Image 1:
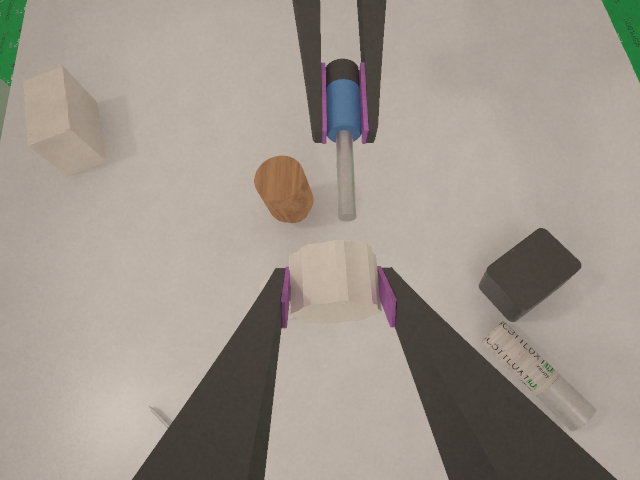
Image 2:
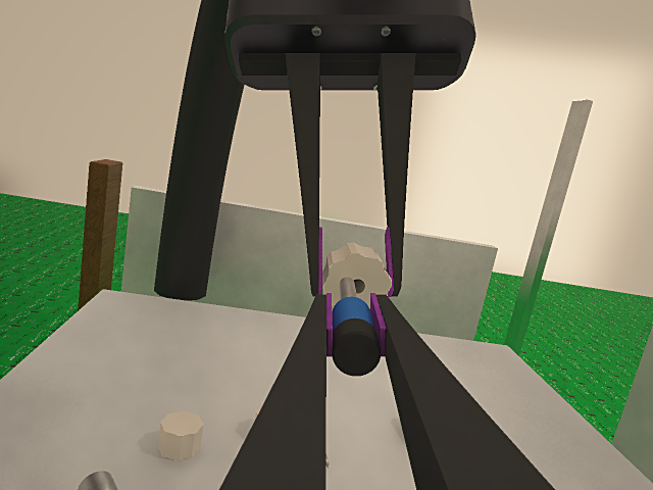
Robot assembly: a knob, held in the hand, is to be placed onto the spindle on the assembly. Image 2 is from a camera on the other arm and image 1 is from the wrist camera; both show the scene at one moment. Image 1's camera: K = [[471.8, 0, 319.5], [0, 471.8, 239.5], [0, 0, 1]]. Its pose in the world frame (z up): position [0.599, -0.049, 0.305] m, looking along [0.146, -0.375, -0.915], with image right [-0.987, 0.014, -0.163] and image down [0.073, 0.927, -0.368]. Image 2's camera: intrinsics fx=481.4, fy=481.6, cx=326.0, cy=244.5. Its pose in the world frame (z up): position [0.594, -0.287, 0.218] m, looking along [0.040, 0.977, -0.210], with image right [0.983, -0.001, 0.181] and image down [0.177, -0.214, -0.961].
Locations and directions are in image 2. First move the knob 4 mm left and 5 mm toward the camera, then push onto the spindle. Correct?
No. Swing the knob's back end 2° right, pivoting on its leading end. Then make that move, and slide it straight on.
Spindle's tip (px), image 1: (347, 217)
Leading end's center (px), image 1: (332, 256)
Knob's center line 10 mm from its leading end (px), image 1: (334, 286)
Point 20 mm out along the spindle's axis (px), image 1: (349, 277)
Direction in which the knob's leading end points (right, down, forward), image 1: [-0.06, -0.92, 0.38]
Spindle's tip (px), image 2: (346, 284)
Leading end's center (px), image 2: (357, 286)
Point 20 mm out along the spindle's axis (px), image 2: (344, 270)
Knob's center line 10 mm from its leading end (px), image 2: (355, 279)
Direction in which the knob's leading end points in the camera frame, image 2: [0.04, 0.22, -0.97]
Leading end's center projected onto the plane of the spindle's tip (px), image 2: (359, 295)
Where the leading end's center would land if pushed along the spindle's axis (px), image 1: (331, 223)
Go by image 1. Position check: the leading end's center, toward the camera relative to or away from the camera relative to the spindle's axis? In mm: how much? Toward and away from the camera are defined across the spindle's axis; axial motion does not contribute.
Away, 4 mm
